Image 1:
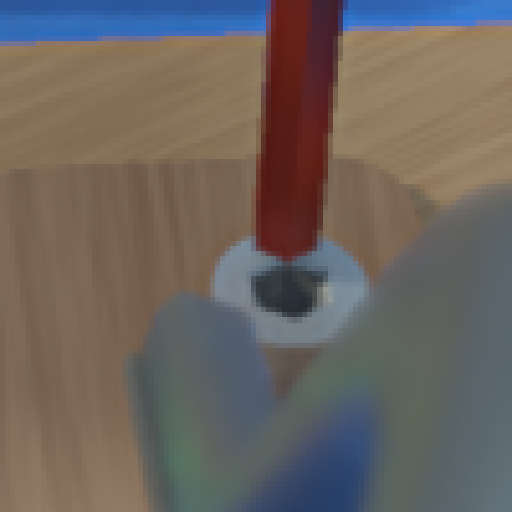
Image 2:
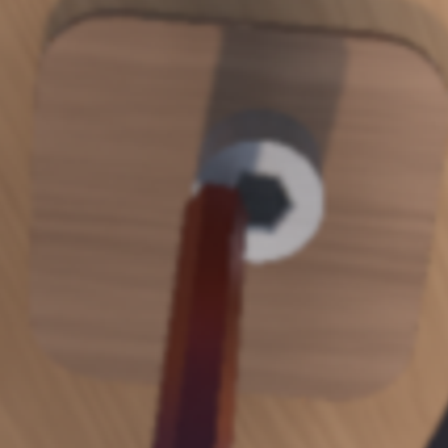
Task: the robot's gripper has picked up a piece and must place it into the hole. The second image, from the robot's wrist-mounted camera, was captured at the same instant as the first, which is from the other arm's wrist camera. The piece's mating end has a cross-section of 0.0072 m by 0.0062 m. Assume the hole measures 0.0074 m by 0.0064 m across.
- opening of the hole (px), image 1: [290, 287]
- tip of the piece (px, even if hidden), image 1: [285, 237]
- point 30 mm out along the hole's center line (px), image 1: [327, 54]
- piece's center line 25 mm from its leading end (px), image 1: [302, 44]
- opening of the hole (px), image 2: [257, 202]
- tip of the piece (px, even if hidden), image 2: [216, 207]
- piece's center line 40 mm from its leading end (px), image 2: [195, 414]
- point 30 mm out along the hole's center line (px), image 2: [250, 335]
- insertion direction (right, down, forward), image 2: [0.05, -0.48, 0.87]
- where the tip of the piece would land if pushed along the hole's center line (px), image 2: [217, 199]
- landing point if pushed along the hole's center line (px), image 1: [283, 252]
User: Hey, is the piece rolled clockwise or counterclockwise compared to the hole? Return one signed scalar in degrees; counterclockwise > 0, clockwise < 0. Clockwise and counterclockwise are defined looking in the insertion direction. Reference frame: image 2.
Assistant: -5
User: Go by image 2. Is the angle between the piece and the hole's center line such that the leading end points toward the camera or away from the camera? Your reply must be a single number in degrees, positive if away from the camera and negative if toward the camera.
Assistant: -3
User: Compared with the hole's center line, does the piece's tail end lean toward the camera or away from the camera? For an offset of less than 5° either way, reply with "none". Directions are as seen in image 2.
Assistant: none
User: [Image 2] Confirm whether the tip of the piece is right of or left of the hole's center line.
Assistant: left
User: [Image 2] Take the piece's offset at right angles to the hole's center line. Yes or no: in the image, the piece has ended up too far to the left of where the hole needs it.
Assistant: Yes
